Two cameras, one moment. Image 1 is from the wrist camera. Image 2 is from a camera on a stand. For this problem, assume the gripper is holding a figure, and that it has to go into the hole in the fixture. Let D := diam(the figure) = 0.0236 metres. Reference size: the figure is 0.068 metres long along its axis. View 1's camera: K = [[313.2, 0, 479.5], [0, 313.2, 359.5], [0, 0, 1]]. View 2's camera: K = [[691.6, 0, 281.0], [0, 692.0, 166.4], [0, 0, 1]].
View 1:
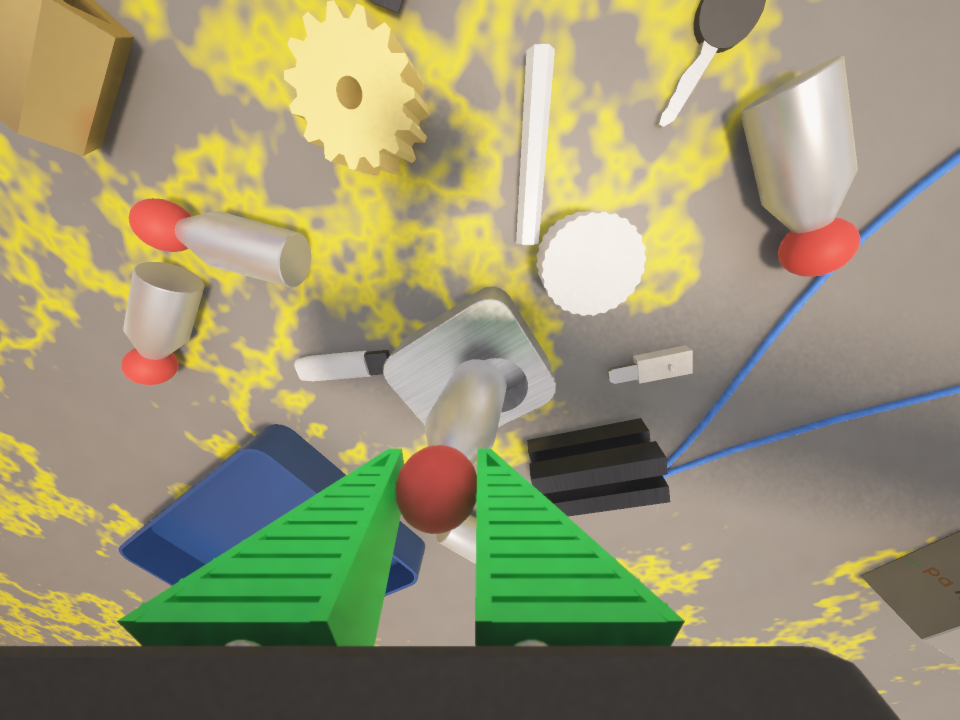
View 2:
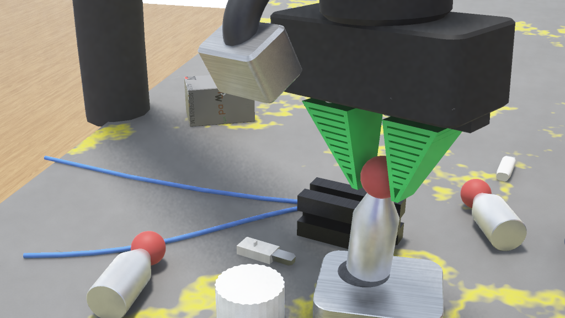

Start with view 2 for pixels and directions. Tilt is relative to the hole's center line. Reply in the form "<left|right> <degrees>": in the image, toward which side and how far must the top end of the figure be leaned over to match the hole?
left 4

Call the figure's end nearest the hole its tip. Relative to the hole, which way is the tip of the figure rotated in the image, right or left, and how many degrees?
Left, 4 degrees

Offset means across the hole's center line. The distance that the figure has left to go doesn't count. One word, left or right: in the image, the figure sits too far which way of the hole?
right

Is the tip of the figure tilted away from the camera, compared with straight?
Yes

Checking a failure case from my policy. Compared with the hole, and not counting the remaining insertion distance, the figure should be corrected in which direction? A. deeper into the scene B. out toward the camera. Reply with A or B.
A
